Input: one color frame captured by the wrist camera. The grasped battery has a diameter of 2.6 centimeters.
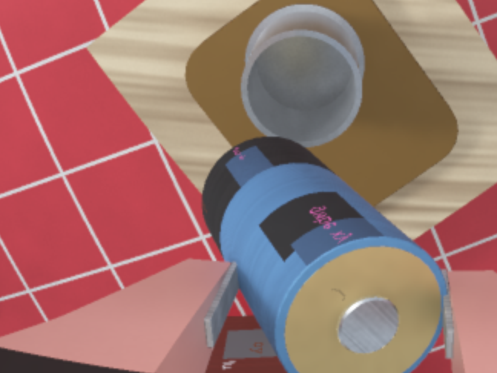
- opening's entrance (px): (301, 89)
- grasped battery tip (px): (265, 198)
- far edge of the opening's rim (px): (293, 140)
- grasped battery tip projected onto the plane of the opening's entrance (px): (278, 129)
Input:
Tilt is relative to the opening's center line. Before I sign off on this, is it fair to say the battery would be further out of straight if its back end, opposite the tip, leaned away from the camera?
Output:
No
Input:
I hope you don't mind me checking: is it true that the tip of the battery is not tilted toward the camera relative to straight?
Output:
Yes
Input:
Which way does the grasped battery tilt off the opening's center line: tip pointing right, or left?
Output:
left
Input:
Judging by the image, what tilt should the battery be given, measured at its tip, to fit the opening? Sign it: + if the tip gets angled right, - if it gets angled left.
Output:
19°
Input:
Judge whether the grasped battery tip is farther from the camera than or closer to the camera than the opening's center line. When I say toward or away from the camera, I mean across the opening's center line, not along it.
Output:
farther
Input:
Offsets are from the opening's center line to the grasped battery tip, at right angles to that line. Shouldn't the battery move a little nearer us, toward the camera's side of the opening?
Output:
Yes
